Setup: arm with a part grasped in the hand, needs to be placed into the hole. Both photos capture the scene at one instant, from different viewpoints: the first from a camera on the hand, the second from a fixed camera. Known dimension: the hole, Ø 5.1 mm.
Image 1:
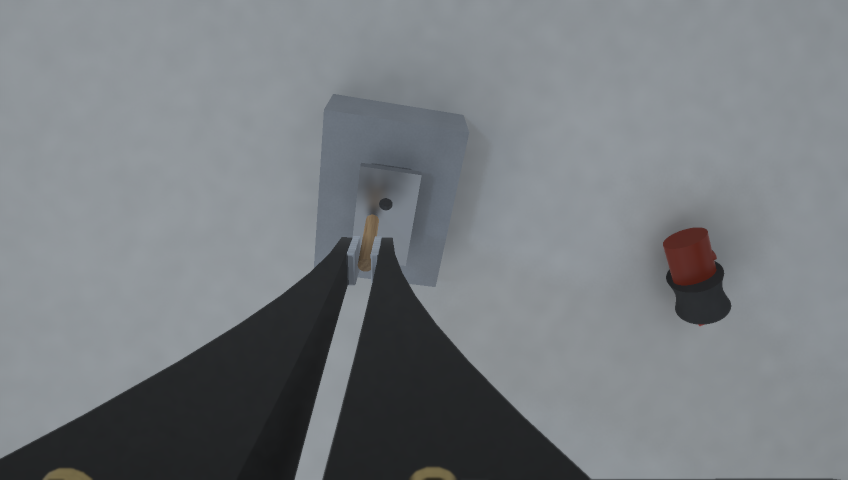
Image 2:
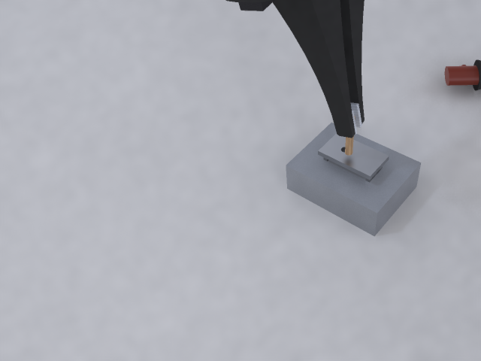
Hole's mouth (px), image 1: [385, 204]
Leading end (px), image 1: [372, 220]
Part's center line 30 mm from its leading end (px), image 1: [365, 265]
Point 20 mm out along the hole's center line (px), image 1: [383, 230]
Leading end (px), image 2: [348, 152]
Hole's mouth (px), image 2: [344, 149]
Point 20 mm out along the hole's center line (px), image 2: [346, 126]
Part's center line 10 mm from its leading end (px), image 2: [349, 141]
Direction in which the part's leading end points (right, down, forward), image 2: [0.10, 0.68, 0.73]
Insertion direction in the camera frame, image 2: [0.10, 0.69, 0.72]
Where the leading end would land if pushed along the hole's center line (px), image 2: [348, 156]
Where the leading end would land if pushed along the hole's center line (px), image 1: [373, 215]

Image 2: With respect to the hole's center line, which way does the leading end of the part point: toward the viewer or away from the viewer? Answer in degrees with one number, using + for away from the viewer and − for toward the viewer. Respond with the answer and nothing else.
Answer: 0

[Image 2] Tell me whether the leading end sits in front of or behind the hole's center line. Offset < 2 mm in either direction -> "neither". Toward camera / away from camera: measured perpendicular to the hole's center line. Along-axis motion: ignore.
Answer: In front

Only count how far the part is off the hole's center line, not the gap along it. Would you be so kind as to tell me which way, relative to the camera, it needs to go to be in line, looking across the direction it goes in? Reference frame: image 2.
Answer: Away from the camera

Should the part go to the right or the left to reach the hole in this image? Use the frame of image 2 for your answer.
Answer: The left

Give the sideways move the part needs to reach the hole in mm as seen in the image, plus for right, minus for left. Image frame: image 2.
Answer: -3 mm
